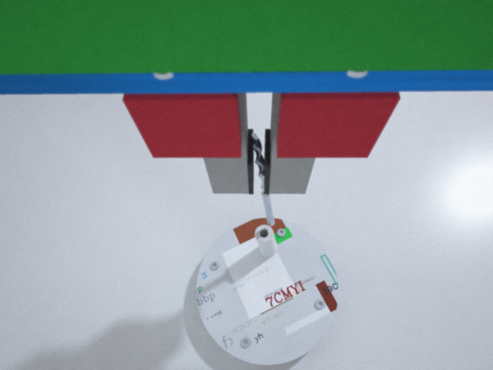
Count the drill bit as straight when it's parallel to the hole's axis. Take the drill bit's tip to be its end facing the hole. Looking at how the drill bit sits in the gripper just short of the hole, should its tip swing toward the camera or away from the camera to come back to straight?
Its tip should swing 5° away from the camera.
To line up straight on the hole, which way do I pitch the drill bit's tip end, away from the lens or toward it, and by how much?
Away from the lens, 5°
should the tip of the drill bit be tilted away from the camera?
yes
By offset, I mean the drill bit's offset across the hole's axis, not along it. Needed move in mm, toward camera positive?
2.4 mm
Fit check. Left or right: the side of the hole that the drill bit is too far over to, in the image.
Right
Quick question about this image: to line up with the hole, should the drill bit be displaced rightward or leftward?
It should be displaced leftward.
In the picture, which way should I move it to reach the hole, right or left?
left
